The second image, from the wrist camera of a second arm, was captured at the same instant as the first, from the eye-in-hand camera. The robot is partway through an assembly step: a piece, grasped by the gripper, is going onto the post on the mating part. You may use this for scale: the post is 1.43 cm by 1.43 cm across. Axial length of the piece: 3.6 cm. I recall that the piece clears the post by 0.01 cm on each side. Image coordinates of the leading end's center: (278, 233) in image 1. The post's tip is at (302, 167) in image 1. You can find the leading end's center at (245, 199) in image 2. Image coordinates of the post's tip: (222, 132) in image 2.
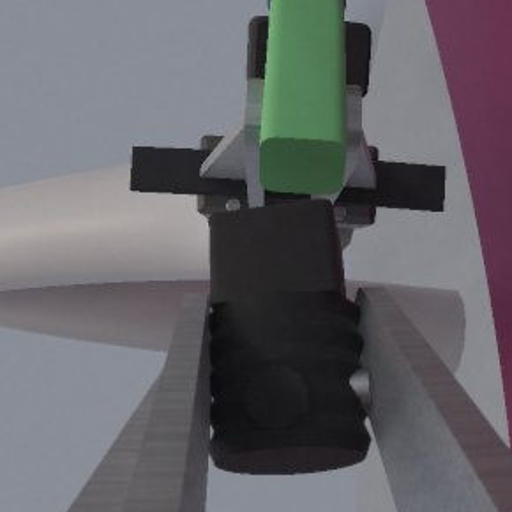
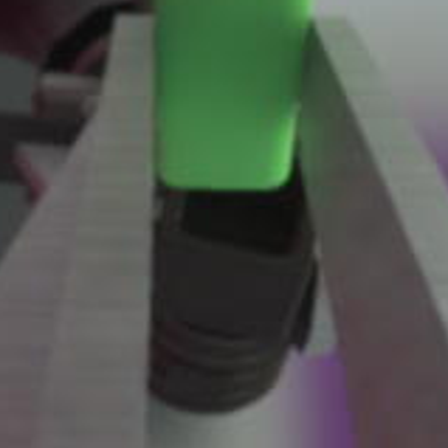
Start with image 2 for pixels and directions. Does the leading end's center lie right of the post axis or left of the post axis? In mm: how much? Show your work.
Leading end at (245, 199), post at (222, 132)
Gap along the axis ≈ 13.7 mm
Pushed straight on, it lands at (251, 133)
Its miss has a component of 29.3 px right
Scale that way ≈ 9.08 px/mm
Offset = 29.3 / 9.08 = 3.2 mm
Final answer: 3.2 mm right
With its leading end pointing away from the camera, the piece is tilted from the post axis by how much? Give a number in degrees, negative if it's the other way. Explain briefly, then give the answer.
Leading end at (245, 199)
30 mm back along its center line: (207, 332)
If it were straight, that would be at (233, 312)
The difference has a component of 23.1 px towards the camera
At about 6.45 px/mm, that's 23.1 / 6.45 = 3.6 mm
Its rear end leans asin(3.6 / 30) = 7° that way, so its leading end points away from the camera
Final answer: 7
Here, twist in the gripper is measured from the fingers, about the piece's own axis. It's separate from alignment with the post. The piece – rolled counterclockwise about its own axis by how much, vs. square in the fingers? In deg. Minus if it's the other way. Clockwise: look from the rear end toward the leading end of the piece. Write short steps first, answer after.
Across its leading end, its midline runs from (169, 181) to (321, 217)
Square in the fingers, that would run from (168, 192) to (321, 205)
So it's rolled about 11° counterclockwise
Final answer: 11
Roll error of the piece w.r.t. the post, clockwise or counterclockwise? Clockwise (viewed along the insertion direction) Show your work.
Across its leading end, its midline runs from (169, 181) to (321, 217)
Matched to the post, that would run from (168, 192) to (321, 205)
So it's rolled about 11° counterclockwise
Final answer: Counterclockwise
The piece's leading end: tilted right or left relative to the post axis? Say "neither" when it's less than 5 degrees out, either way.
Right
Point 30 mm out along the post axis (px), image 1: (293, 326)
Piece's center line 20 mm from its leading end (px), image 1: (285, 353)
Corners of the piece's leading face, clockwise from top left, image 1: (206, 212), (330, 195), (342, 251), (233, 265)
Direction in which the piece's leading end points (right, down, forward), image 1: [0.01, -0.91, 0.41]
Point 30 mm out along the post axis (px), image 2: (213, 264)
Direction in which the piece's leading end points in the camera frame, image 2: [0.04, -0.71, -0.71]
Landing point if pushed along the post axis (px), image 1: (282, 166)
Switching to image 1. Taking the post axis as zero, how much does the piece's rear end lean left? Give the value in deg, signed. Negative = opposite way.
-7
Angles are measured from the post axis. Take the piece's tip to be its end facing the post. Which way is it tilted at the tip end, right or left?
left
